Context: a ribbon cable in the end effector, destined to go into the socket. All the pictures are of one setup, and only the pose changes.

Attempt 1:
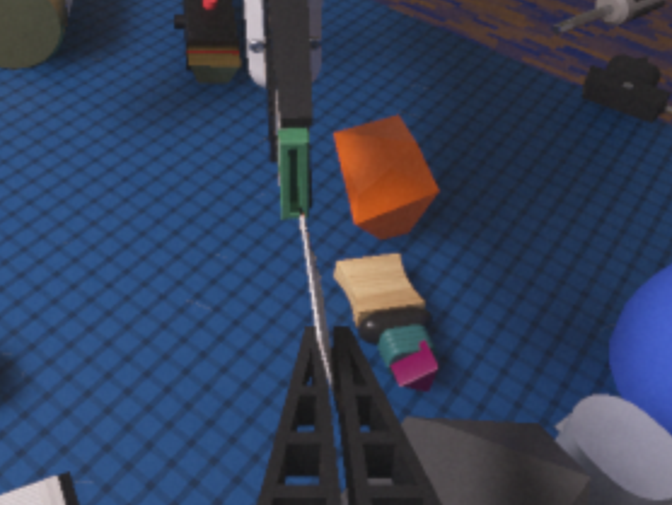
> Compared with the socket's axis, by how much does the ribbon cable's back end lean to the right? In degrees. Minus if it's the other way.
2
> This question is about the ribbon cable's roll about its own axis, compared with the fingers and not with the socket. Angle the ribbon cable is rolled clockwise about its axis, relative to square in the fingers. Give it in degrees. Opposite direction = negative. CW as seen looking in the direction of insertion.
-14
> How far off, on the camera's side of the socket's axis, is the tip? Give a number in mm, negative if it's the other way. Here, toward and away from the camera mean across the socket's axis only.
-7
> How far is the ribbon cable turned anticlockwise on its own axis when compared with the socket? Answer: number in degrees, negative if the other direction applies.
11
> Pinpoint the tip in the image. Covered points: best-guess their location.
(309, 242)
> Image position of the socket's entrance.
(294, 182)
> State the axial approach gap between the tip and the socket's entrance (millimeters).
13 mm

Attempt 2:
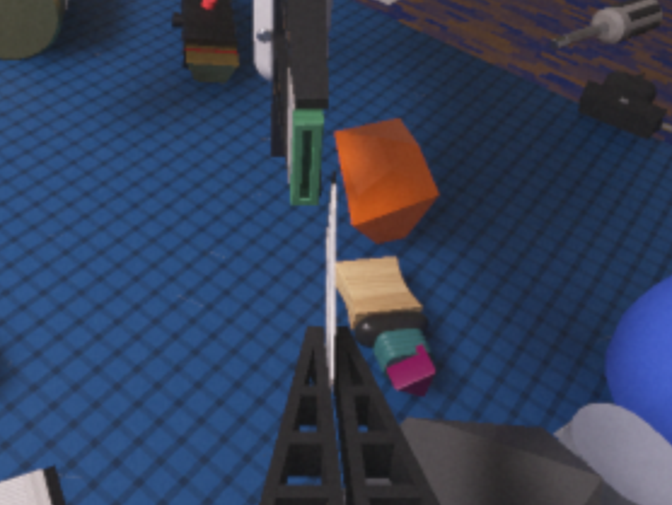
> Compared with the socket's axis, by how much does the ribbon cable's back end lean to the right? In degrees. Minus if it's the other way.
-6
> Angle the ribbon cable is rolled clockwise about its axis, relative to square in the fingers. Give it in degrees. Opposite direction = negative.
0
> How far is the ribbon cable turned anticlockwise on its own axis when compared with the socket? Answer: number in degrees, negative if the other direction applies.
0
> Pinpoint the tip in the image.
(331, 199)
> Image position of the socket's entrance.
(306, 166)
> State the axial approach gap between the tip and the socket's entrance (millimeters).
11 mm

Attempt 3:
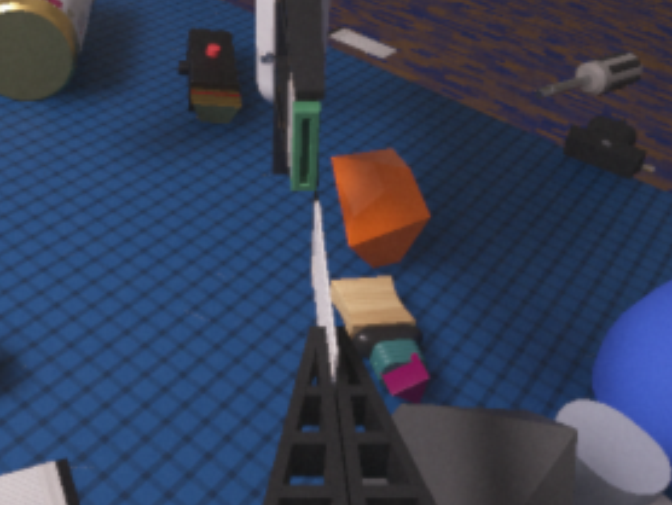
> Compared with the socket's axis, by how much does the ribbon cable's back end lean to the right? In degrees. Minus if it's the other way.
0
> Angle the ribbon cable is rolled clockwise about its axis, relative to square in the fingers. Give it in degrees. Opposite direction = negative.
0
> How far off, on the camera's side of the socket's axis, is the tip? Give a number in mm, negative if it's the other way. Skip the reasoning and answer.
0
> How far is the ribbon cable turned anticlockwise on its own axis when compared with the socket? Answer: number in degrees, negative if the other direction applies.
0
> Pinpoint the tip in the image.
(313, 224)
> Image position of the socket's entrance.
(305, 152)
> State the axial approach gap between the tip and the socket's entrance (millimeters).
29 mm

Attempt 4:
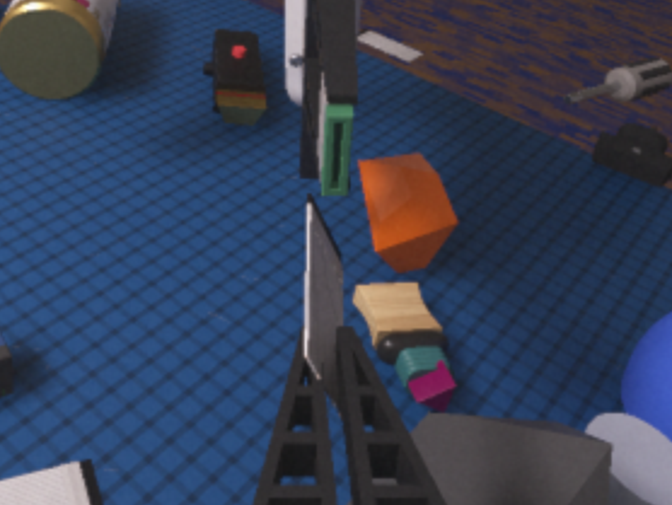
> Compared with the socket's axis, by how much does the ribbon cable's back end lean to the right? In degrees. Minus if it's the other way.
-3
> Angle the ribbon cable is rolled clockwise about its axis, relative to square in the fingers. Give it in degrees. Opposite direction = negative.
-24
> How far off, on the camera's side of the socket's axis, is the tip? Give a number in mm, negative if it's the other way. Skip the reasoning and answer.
1
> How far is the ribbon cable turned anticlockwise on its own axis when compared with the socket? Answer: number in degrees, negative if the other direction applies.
24
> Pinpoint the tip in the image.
(325, 224)
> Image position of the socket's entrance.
(337, 157)
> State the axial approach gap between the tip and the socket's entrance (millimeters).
28 mm

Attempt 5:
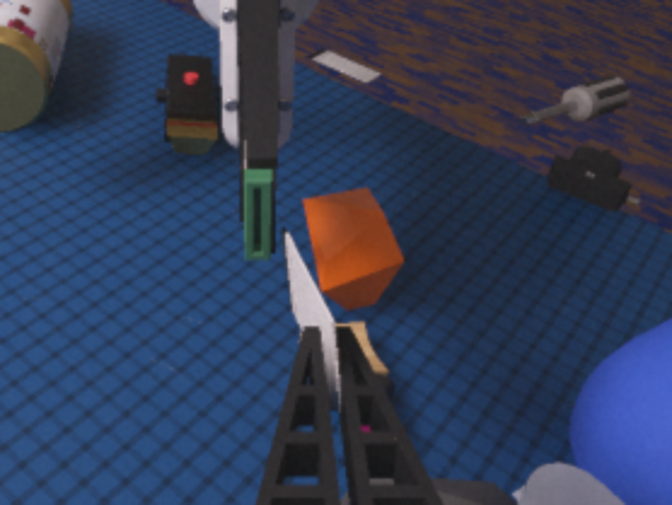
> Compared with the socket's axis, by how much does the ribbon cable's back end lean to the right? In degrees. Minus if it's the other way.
9
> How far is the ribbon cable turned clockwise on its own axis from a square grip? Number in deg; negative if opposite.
-6
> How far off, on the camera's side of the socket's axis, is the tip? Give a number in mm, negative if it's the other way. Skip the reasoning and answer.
-1
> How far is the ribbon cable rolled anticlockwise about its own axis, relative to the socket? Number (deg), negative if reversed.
5
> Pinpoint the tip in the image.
(287, 265)
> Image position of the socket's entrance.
(258, 222)
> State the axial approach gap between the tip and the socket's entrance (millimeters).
15 mm

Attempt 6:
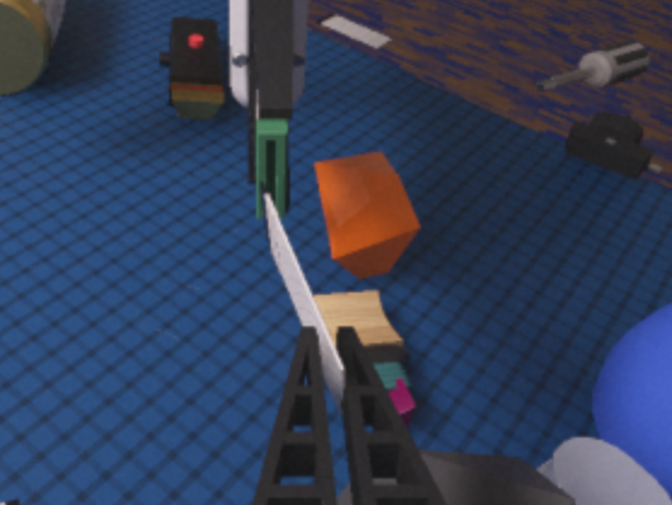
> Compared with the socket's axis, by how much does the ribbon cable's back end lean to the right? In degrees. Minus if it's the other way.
16
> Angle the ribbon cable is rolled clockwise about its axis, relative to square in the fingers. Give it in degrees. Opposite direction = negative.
-6
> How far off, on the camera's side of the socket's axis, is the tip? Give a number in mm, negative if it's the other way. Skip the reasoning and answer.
-3
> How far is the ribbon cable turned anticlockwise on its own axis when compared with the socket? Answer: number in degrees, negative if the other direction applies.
7
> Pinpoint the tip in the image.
(264, 211)
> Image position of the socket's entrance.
(271, 177)
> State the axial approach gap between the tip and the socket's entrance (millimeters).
8 mm

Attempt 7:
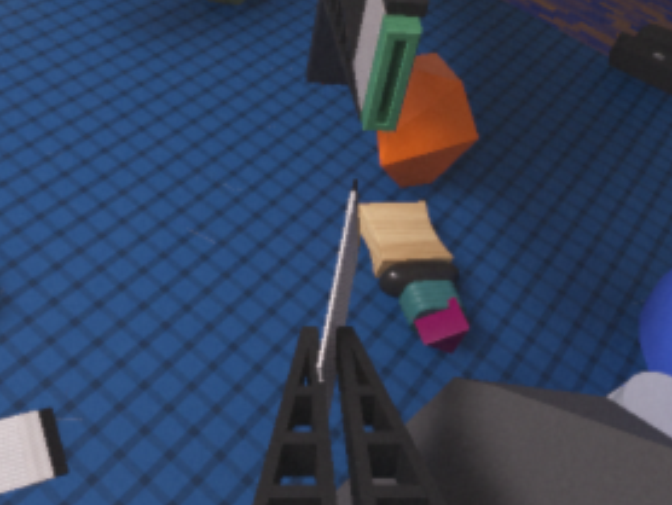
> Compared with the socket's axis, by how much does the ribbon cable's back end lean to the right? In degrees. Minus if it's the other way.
-12
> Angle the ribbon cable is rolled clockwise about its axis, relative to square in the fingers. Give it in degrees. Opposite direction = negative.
-7
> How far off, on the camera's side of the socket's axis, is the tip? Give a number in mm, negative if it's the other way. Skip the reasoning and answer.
-33
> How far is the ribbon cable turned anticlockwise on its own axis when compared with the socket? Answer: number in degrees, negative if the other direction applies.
12
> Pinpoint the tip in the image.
(357, 210)
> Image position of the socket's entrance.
(391, 84)
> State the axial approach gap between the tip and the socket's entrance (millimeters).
1 mm

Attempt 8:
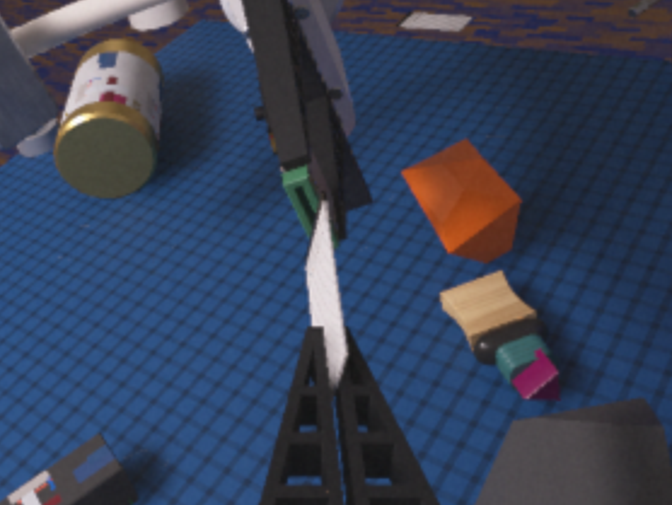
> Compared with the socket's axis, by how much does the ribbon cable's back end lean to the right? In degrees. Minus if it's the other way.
0
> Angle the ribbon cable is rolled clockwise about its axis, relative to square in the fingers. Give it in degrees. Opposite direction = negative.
9
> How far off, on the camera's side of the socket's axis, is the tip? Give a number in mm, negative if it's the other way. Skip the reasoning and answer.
15
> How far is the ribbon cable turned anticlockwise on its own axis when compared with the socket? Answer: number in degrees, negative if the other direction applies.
-31
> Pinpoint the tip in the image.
(314, 224)
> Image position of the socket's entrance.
(312, 217)
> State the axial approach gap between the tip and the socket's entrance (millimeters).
21 mm
